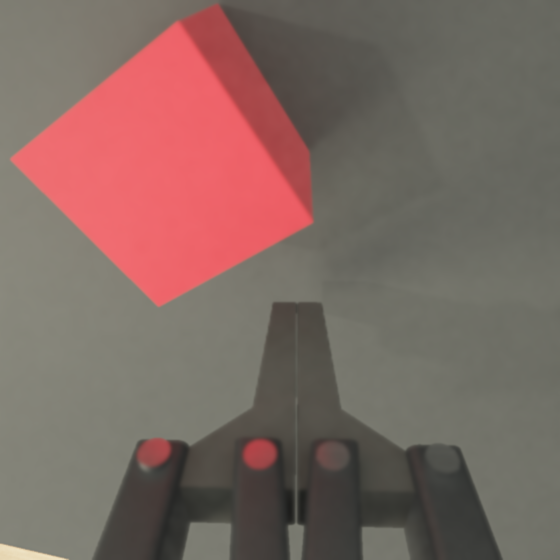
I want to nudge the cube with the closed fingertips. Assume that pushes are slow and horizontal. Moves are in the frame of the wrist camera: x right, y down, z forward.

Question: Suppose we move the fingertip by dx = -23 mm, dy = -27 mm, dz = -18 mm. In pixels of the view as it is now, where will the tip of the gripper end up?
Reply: (173, 179)

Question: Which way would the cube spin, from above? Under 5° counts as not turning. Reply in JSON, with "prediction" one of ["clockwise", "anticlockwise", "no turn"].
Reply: {"prediction": "clockwise"}

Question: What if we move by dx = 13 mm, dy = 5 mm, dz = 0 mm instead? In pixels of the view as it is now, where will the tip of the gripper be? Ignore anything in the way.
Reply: (355, 340)

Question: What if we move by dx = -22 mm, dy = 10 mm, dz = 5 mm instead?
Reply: (201, 362)

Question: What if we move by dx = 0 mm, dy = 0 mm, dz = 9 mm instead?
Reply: (295, 316)

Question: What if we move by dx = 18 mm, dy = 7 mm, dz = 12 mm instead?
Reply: (368, 343)

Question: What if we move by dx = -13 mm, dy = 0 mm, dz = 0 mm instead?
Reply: (239, 319)

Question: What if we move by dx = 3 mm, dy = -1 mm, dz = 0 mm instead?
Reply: (310, 317)
